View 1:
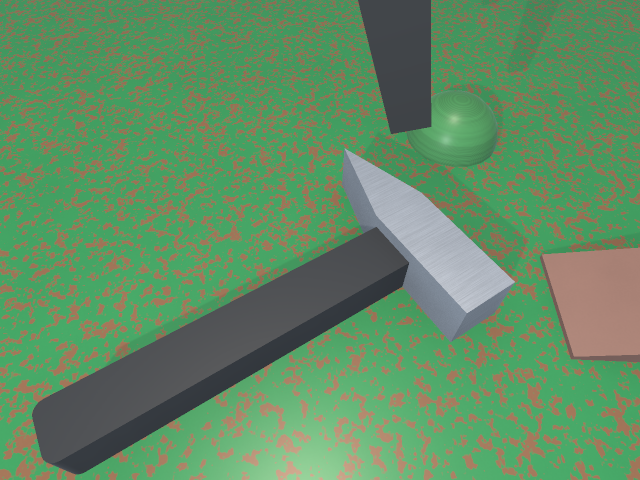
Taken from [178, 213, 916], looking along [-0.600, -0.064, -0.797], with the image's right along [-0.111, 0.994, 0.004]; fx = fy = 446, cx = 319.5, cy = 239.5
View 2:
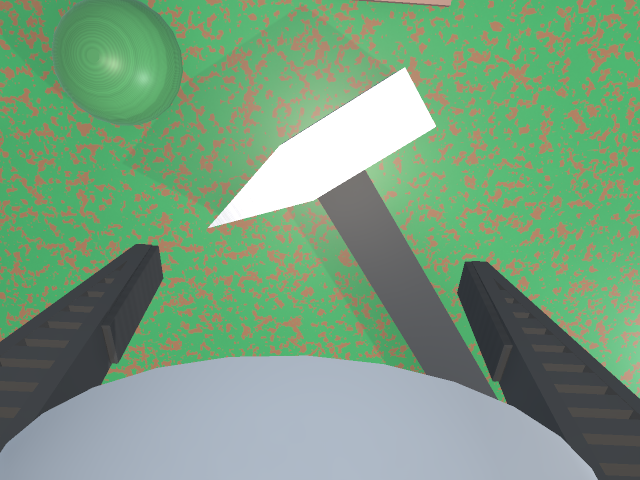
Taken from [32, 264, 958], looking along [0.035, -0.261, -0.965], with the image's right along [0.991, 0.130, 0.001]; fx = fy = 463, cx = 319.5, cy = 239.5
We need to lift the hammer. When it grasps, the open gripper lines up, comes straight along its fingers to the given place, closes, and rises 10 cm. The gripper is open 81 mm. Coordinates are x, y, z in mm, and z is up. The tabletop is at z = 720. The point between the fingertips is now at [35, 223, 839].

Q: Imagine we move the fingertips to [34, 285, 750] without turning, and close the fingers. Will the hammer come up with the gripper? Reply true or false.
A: false
